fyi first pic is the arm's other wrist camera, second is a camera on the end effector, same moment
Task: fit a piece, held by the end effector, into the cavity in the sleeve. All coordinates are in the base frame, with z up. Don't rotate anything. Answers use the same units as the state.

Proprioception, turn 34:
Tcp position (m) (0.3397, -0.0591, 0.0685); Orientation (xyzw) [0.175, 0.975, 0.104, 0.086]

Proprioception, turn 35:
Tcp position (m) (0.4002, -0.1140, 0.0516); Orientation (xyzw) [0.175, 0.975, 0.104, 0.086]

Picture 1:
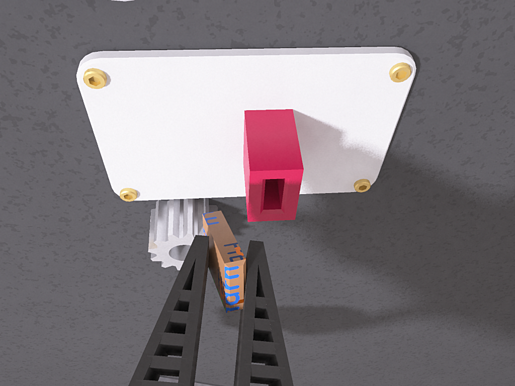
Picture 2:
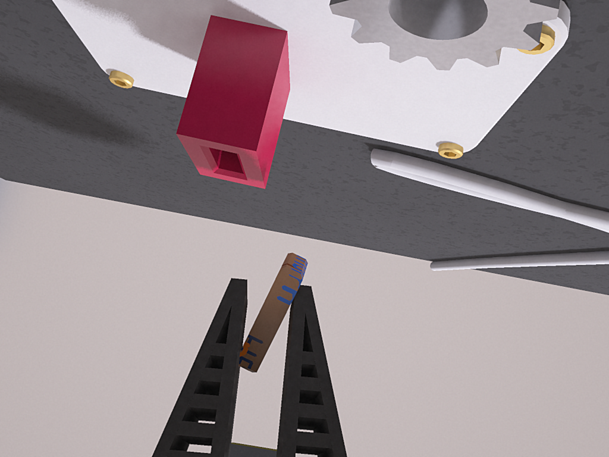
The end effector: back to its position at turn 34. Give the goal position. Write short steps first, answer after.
Now at (0.4002, -0.1140, 0.0516)
Move by (-0.0605, 0.0549, 0.0169)
x: 0.4002 - 0.0605 = 0.3397
y: -0.1140 + 0.0549 = -0.0591
z: 0.0516 + 0.0169 = 0.0685
=> (0.3397, -0.0591, 0.0685)

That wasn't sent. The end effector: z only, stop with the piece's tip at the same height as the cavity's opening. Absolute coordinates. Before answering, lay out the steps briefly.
Now at (0.4002, -0.1140, 0.0516)
Move by (0.0000, 0.0000, -0.0153)
x: 0.4002 + 0.0000 = 0.4002
y: -0.1140 + 0.0000 = -0.1140
z: 0.0516 - 0.0153 = 0.0363
=> (0.4002, -0.1140, 0.0363)

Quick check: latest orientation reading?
[0.175, 0.975, 0.104, 0.086]
